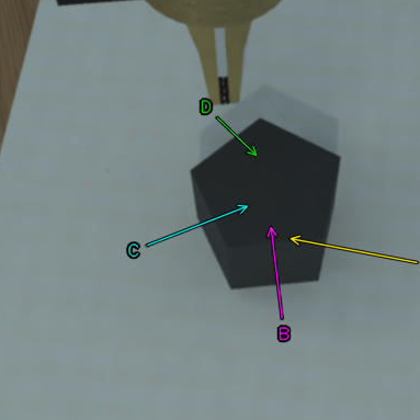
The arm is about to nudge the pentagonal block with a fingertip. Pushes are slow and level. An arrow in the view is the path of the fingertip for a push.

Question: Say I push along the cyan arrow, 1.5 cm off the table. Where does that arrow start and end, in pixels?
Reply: From (147, 245) to (247, 206)

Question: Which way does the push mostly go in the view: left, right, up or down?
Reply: right

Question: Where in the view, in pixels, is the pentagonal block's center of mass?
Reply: (268, 209)

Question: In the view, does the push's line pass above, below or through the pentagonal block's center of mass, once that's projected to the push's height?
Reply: Above it

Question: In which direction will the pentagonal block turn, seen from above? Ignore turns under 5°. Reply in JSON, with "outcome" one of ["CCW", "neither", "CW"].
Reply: {"outcome": "CW"}
